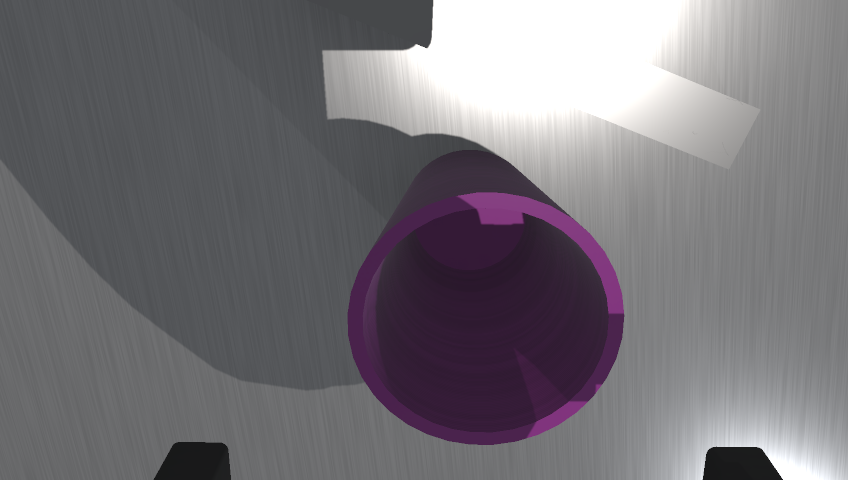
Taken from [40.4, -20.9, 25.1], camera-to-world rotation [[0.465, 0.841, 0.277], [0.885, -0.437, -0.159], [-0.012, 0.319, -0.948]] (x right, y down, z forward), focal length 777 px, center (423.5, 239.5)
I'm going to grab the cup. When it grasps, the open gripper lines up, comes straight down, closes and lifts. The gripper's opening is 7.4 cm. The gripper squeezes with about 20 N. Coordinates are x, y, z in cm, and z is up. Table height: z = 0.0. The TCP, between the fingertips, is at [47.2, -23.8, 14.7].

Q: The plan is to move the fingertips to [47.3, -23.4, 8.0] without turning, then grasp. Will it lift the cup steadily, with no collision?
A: Yes

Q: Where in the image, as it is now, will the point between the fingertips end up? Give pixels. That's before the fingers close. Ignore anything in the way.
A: [473, 299]

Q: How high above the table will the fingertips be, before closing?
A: 8.0 cm

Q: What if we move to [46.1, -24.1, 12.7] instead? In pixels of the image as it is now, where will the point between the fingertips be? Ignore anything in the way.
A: [423, 366]
